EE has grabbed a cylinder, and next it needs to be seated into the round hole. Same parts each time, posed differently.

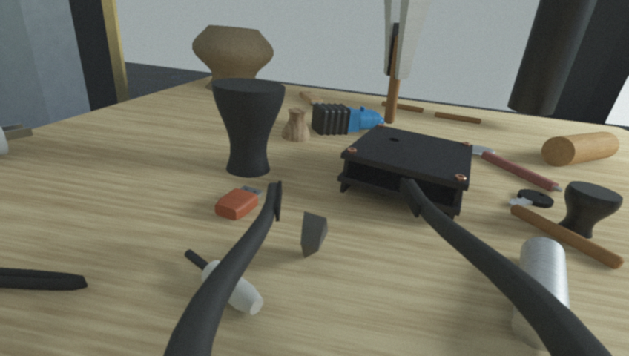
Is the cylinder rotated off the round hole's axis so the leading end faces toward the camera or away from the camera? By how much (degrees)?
away, 5°
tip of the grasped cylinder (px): (388, 122)
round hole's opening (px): (393, 139)
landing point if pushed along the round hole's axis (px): (386, 135)

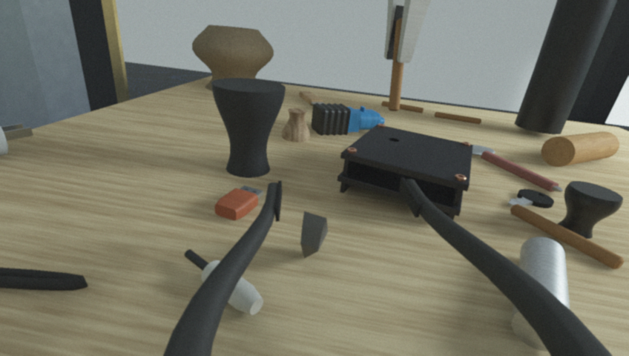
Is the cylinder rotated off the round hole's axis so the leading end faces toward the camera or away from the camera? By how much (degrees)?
toward, 10°
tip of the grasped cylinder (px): (393, 111)
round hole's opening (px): (393, 139)
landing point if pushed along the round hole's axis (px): (387, 139)

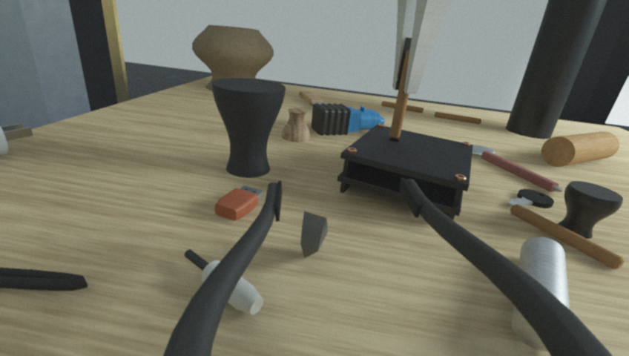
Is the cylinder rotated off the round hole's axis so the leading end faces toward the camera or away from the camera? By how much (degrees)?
0°
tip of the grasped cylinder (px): (394, 137)
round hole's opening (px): (393, 139)
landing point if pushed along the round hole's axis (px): (393, 139)

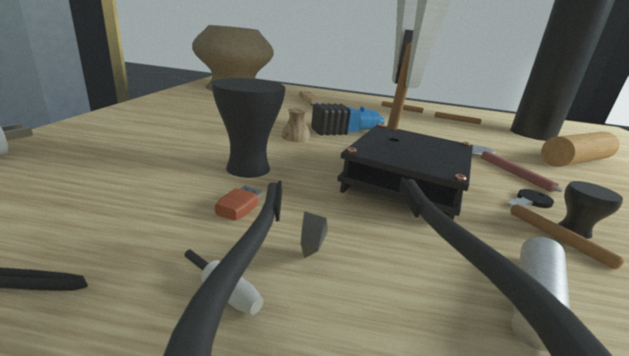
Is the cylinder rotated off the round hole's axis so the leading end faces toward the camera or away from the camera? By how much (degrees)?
away, 8°
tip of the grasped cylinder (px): (391, 129)
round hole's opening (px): (393, 139)
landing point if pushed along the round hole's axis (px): (389, 138)

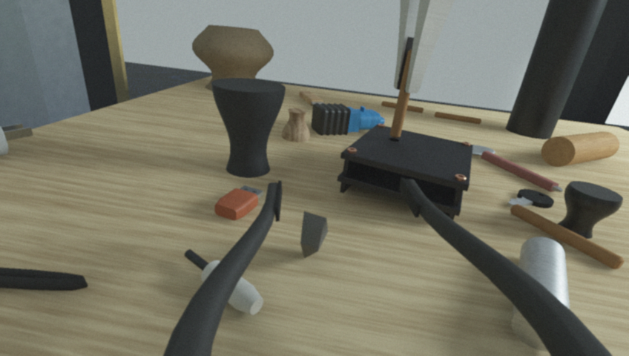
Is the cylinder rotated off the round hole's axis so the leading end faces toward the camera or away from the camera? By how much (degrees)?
toward, 2°
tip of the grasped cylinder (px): (394, 136)
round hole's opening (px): (393, 139)
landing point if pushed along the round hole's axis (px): (393, 139)

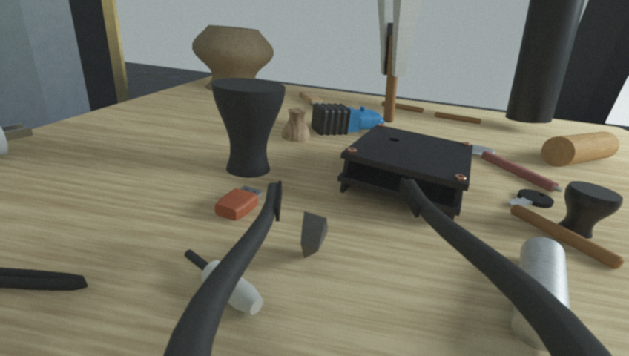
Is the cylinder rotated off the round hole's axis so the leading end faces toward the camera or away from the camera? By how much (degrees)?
0°
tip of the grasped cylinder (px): (388, 121)
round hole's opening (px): (393, 139)
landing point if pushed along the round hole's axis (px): (385, 135)
